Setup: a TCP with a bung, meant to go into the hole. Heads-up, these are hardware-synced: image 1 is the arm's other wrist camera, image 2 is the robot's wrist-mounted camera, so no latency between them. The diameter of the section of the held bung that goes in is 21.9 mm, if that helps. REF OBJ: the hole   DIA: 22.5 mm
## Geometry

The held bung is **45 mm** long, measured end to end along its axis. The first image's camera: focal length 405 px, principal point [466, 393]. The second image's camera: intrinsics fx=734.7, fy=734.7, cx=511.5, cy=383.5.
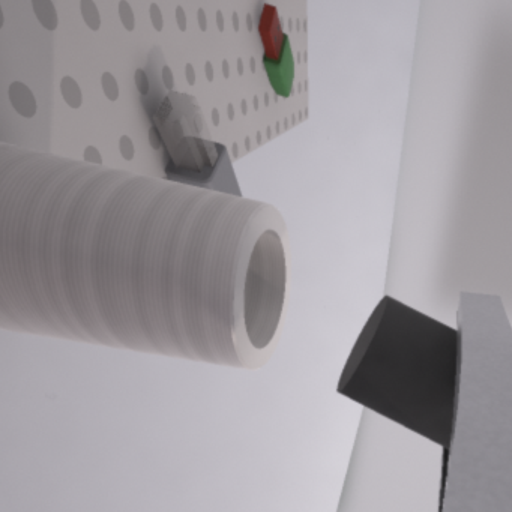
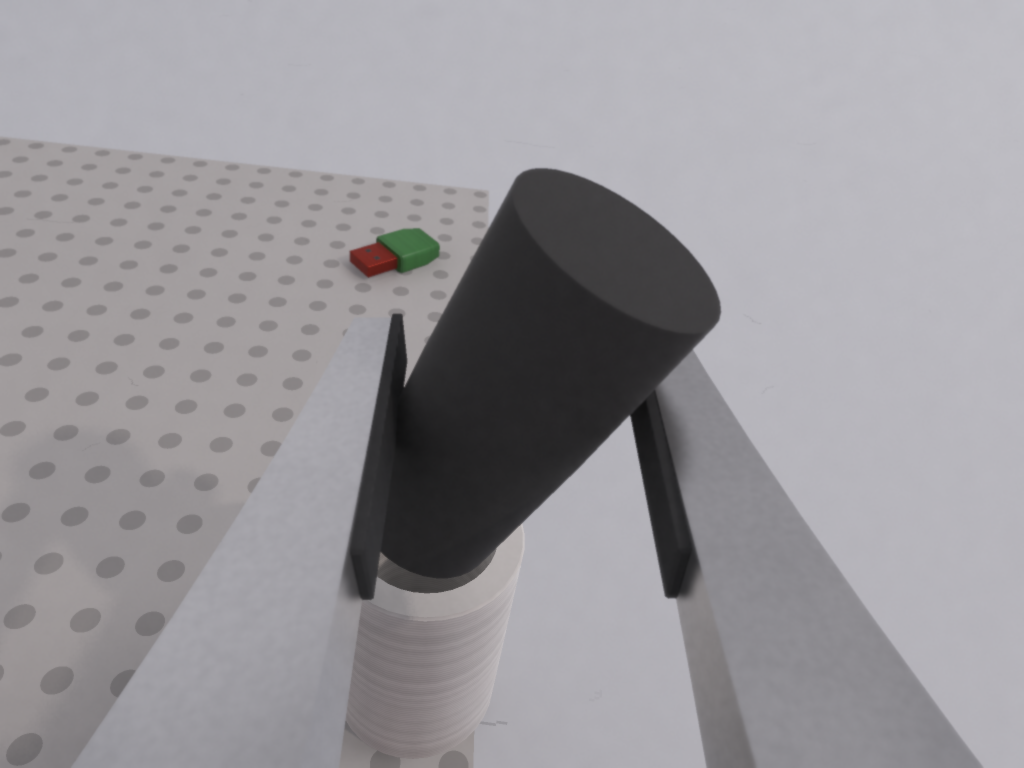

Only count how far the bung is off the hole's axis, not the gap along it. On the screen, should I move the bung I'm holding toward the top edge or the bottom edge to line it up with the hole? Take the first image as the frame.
top
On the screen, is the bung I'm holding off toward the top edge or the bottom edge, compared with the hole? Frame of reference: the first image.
bottom
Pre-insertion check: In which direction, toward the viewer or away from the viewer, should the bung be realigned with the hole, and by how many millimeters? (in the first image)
Away from the viewer, 9.9 mm
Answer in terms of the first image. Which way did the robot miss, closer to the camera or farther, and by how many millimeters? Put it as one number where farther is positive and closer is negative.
-9.9 mm
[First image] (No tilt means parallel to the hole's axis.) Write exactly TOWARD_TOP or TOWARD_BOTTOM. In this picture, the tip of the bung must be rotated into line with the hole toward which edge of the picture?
TOWARD_BOTTOM
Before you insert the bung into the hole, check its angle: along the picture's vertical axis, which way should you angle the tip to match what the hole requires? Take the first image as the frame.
Down
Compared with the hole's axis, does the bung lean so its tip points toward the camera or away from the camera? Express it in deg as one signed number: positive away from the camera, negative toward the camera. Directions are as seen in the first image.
-12
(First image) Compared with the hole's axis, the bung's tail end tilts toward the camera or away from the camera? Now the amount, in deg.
away, 12 degrees
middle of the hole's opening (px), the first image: [267, 290]
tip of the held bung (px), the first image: [361, 343]
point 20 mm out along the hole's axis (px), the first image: [373, 311]
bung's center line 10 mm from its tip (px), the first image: [410, 368]
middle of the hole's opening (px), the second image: [428, 531]
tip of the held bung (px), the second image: [426, 511]
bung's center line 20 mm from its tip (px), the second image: [498, 412]
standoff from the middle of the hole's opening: 19.7 mm
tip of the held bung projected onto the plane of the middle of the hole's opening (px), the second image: [420, 595]
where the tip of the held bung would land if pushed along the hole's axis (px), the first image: [243, 322]
